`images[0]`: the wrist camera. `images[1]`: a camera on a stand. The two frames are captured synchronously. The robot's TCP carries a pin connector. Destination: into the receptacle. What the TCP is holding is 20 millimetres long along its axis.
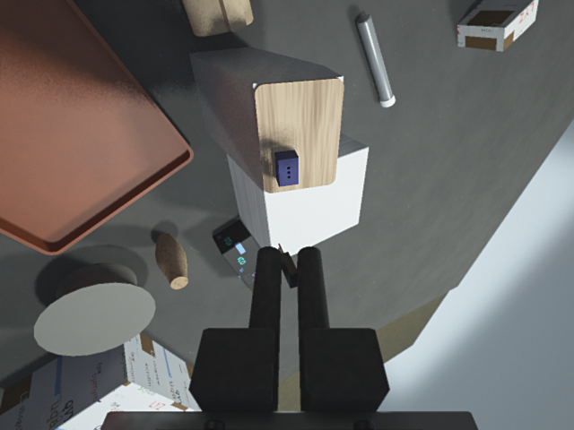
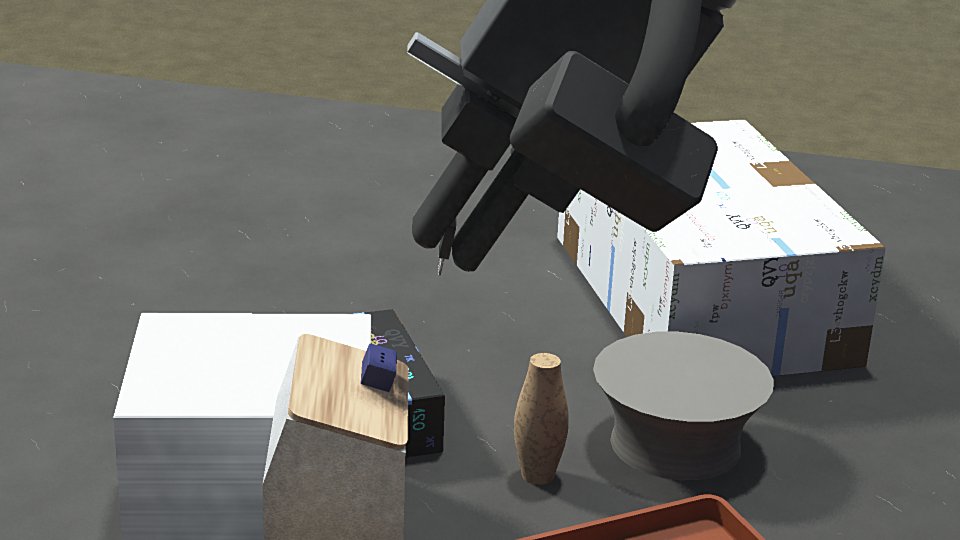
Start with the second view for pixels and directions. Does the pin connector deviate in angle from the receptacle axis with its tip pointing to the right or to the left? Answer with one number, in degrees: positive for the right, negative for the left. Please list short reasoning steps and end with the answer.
Tip at [439, 271]
10 mm back along its center line: [445, 246]
If it were straight, that would be at [448, 247]
The difference has a component of 3.6 px to the left
At about 2.91 px/mm, that's 3.6 / 2.91 = 1.2 mm
Its back end leans asin(1.2 / 10) = 7° that way, so its tip points to the right
So: 7

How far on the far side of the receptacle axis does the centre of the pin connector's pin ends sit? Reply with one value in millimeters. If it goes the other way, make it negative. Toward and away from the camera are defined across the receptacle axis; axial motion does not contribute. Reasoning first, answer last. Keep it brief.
The second view: tip at [439, 271], receptacle at [382, 357]
The first view: tip at [279, 247], receptacle at [288, 172]
Let g be the gap along the axis, d the offset away from the second view's camera, and s the offset to the right in the second view
s ≈ 7.4 mm
In the second view it looks 34.7 mm out along the axis: 0.88 g + 0.47 d = 34.7
In the first view it looks -17.9 mm across the axis (right is positive): -0.49 d - 0.87 s = -17.9
Solving: g = 26.9 mm, d = 23.4 mm
So: 23.4
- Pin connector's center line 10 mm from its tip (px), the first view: [286, 263]
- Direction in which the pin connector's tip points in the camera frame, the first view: [-0.34, -0.57, 0.75]
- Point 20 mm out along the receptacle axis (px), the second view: [401, 308]
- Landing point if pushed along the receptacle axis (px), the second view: [414, 335]
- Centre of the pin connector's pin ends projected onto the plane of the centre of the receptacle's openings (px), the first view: [269, 212]

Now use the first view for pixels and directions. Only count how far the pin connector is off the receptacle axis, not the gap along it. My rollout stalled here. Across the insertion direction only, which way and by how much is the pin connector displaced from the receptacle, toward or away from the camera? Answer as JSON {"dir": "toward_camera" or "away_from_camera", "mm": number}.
{"dir": "away_from_camera", "mm": 18.8}

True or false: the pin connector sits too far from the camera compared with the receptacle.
True

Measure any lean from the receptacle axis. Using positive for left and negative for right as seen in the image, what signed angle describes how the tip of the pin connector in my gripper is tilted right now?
7°

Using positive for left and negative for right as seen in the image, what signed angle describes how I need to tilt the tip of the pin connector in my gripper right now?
-7°

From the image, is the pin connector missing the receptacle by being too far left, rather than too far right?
Yes

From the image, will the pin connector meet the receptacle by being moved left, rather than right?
No
